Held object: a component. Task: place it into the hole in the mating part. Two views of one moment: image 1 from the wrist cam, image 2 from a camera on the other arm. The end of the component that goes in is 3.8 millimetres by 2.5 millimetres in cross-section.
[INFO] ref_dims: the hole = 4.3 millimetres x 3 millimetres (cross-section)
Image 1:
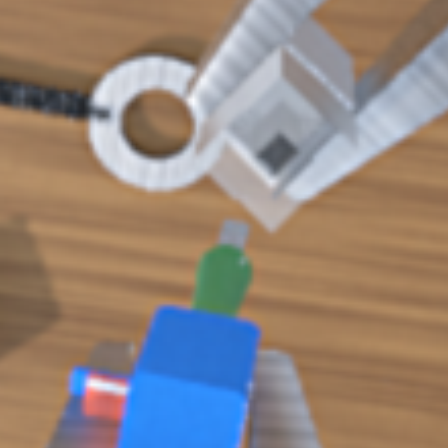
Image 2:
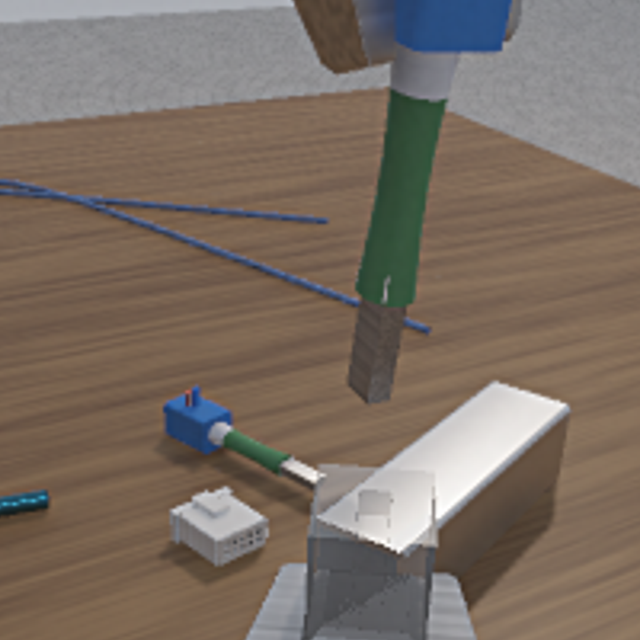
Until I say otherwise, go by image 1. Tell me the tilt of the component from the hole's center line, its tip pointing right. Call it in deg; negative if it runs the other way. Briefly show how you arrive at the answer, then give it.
Tip at [234, 238]
30 mm back along its center line: [201, 358]
If it were straight, that would be at [216, 388]
The difference has a component of 17.4 px left
At about 12.52 px/mm, that's 17.4 / 12.52 = 1.4 mm
Its back end leans asin(1.4 / 30) = 3° that way, so its tip points right
Answer: 3
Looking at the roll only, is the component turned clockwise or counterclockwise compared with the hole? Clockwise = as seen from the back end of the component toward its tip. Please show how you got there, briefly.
Across its tip, its midline runs from [221, 236] to [246, 241]
Matched to the hole, that would run from [225, 230] to [243, 247]
So it's rolled about 34° counterclockwise
Answer: Counterclockwise
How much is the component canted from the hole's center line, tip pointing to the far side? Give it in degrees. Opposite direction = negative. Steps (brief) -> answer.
If it were straight, the component would be seen about 24° from end-on
It's seen about 19° from end-on
Its back end leans 24 - 19 = 5° to the near side, so its tip points to the far side
Answer: 5
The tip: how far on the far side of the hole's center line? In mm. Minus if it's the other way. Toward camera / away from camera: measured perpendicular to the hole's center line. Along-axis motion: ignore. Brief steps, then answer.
Image 1: tip at [234, 238], hole at [275, 155]
Image 2: tip at [367, 393], hole at [374, 502]
Let g be the gap along the axis, d the offset away from image 1's camera, and s the offset to the right in image 1
s ≈ -3.3 mm
In image 1 it looks 8.4 mm out along the axis: 0.35 g + 0.94 d + 0.03 s = 8.4
In image 2 it looks 10.0 mm out along the axis: 0.84 g + 0.41 d - 0.34 s = 10.0
Solving: g = 7.5 mm, d = 6.2 mm
Answer: 6.2
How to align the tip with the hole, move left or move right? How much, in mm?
3.3 mm right
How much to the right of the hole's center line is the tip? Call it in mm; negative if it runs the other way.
-3.3
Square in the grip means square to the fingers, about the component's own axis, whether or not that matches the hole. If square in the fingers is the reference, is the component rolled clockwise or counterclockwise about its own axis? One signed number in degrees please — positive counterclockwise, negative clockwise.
-7
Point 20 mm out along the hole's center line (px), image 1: [270, 234]
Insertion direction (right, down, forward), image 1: [0.09, -0.45, 0.89]
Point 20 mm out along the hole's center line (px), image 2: [390, 295]
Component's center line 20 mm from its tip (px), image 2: [403, 181]
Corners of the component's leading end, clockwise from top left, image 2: [346, 385], [368, 381], [389, 401], [367, 405]
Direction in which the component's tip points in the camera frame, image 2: [-0.14, 0.79, 0.59]
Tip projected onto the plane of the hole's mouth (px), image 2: [363, 462]
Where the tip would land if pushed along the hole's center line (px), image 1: [237, 209]
